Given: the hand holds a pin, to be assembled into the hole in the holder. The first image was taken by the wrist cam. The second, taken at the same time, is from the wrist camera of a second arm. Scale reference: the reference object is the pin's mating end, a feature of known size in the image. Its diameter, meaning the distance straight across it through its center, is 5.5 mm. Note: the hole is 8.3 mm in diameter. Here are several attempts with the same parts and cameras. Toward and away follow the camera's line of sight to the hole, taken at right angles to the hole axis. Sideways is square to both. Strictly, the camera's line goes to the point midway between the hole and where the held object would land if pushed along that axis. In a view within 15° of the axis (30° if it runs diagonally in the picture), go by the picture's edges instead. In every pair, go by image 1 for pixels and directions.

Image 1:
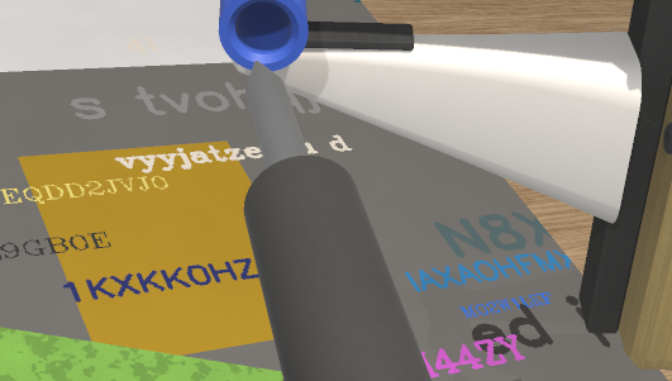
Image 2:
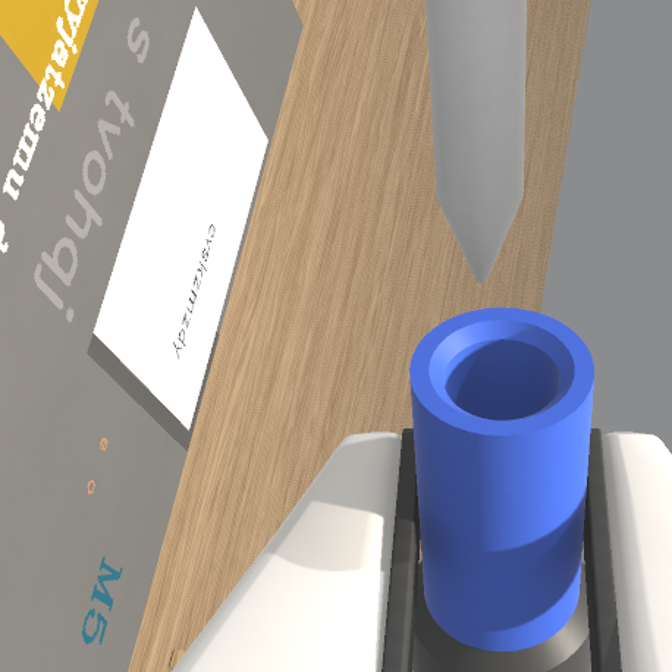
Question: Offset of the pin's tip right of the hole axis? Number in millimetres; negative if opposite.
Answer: -0.9

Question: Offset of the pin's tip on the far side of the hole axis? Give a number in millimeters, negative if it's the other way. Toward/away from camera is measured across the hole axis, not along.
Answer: 1.4
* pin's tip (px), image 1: [256, 63]
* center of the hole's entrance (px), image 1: [263, 31]
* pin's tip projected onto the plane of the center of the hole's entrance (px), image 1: [257, 40]
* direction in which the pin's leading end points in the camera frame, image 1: [-0.22, -0.62, 0.76]
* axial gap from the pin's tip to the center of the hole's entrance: 7.4 mm

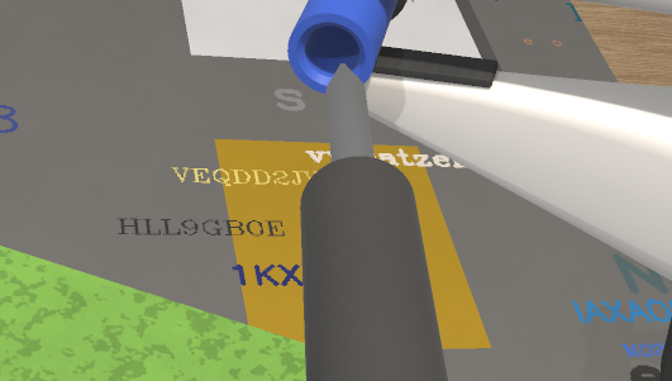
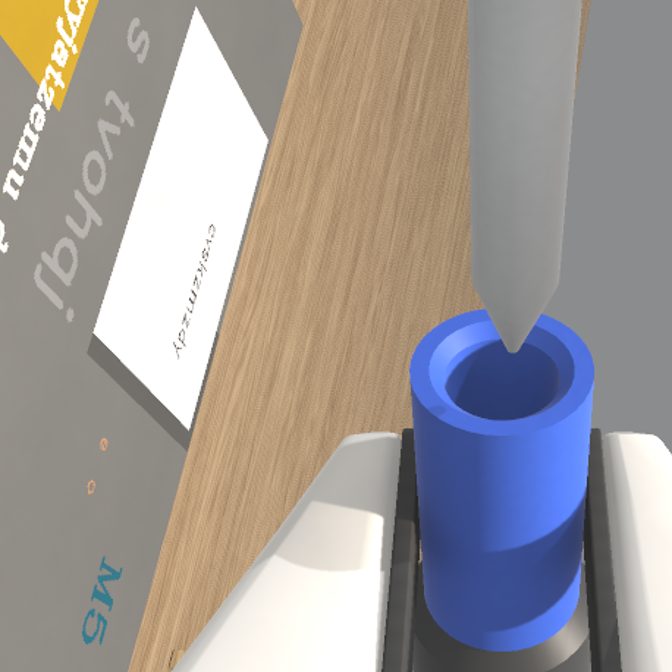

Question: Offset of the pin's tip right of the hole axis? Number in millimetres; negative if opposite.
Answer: 2.1

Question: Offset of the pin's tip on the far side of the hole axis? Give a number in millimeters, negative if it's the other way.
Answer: -1.6
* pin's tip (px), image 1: [342, 65]
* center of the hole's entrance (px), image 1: [330, 55]
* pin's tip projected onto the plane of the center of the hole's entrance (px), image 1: [348, 52]
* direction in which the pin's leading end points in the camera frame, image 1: [-0.07, -0.62, 0.78]
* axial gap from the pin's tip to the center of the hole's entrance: 4.3 mm

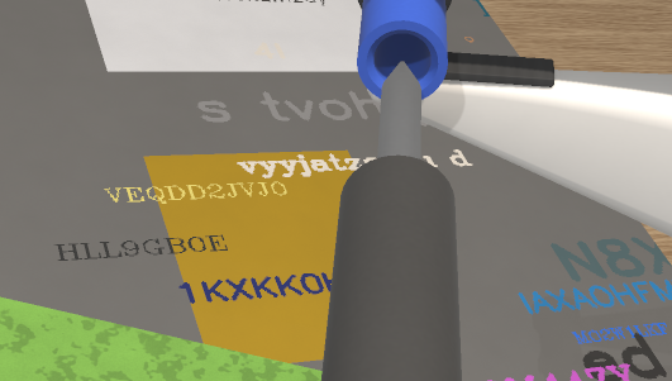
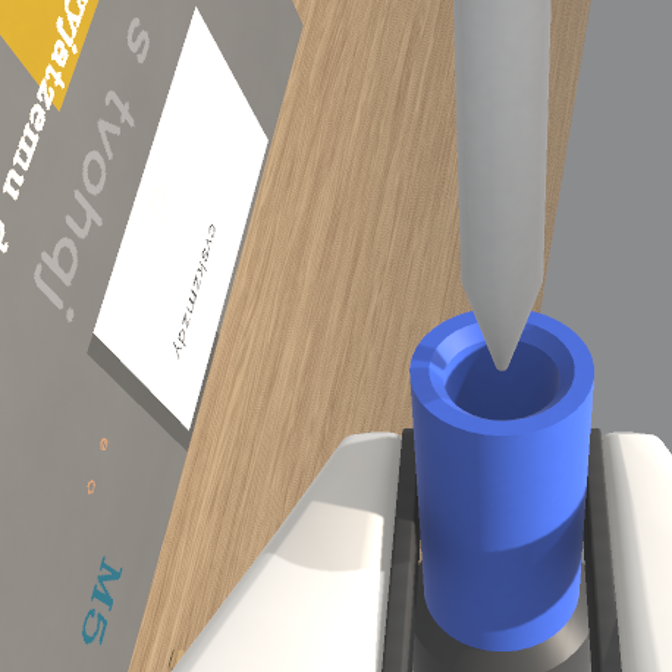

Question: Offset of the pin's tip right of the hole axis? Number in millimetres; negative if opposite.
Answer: 0.0

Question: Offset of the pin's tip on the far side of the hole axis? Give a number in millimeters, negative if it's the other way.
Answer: 0.0
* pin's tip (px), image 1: [402, 63]
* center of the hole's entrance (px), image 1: [402, 63]
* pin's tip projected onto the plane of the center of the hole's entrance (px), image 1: [402, 63]
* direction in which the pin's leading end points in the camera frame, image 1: [0.03, -0.62, 0.78]
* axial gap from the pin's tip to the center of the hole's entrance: 0.2 mm

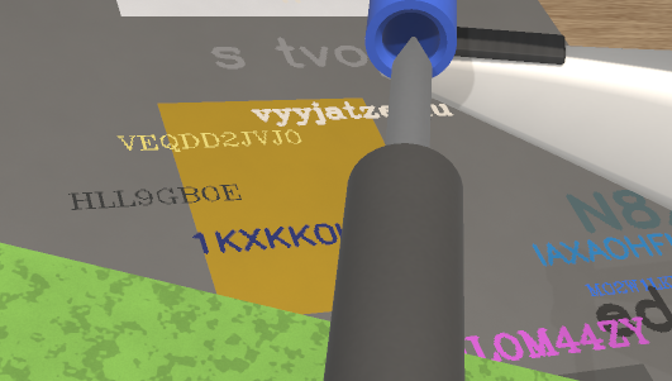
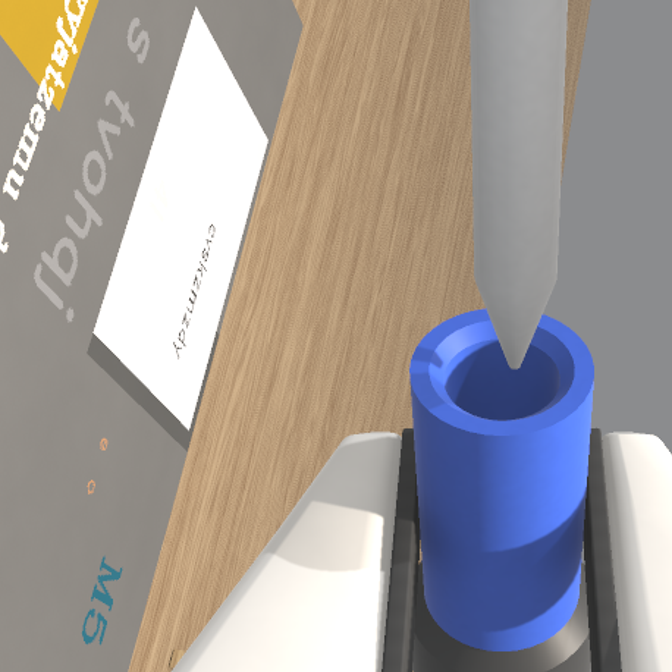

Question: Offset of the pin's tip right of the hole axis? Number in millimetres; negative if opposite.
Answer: 0.4

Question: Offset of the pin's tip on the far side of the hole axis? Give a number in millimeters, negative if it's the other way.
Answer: -0.9
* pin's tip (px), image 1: [413, 39]
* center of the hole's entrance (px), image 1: [410, 42]
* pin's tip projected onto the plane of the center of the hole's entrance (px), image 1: [413, 36]
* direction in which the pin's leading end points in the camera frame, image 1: [0.05, -0.66, 0.75]
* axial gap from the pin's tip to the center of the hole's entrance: 0.7 mm

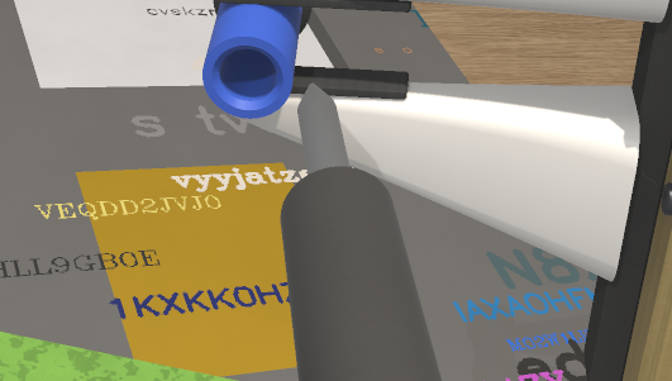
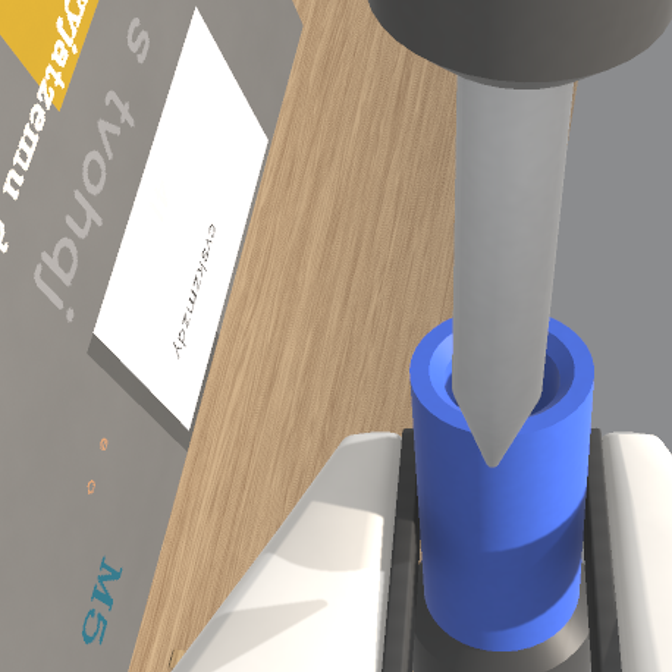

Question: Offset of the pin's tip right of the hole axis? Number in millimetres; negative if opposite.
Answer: 9.3
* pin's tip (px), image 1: [312, 85]
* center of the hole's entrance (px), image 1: [247, 78]
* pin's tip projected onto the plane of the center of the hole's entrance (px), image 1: [312, 83]
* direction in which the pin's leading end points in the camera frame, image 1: [-0.13, -0.58, 0.80]
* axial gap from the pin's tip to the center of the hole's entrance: 0.5 mm

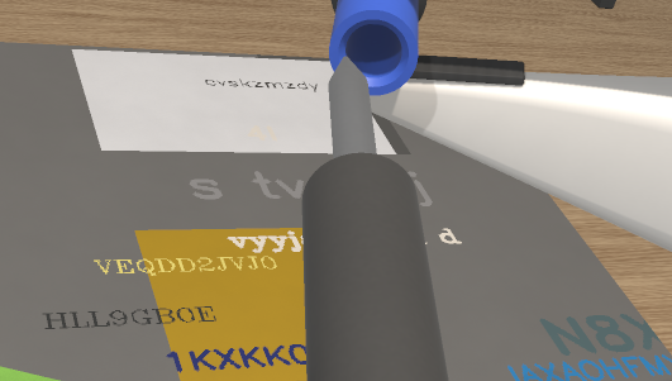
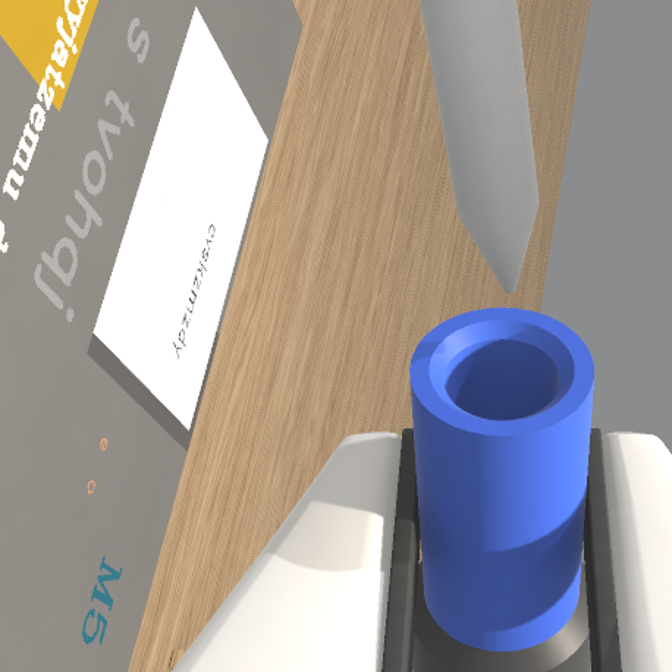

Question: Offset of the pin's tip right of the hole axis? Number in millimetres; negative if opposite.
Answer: -3.9

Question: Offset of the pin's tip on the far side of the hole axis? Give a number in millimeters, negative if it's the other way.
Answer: -0.2
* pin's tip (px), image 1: [345, 58]
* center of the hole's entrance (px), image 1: [373, 53]
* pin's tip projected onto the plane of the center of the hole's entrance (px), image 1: [347, 48]
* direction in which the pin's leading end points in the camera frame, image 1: [-0.07, -0.63, 0.77]
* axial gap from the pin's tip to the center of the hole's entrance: 4.0 mm
